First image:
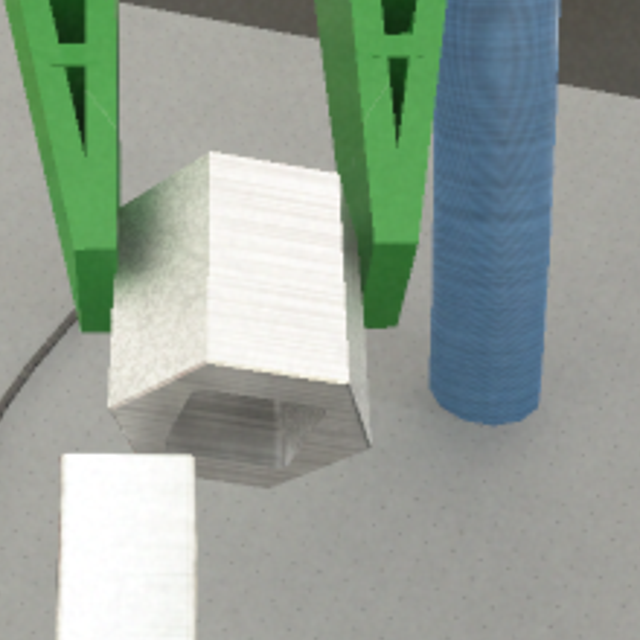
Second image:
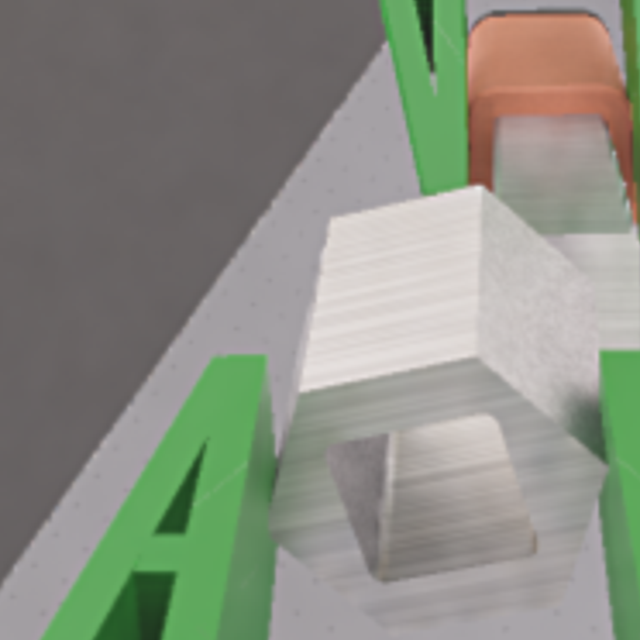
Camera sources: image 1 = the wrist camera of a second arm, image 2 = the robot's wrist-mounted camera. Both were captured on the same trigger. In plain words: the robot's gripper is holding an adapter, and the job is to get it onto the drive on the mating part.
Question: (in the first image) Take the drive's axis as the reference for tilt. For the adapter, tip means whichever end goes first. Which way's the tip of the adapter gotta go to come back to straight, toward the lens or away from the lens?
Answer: Away
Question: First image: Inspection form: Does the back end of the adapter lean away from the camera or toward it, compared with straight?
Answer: The back end leans 14° away from the camera.
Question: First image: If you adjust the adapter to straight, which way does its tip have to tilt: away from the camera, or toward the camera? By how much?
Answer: Away from the camera, 14 degrees
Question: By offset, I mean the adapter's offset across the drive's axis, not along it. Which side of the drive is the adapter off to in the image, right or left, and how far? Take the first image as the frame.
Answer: Right, 10.8 mm
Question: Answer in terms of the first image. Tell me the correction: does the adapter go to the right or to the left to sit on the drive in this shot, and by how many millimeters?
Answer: To the left, 10.8 millimeters
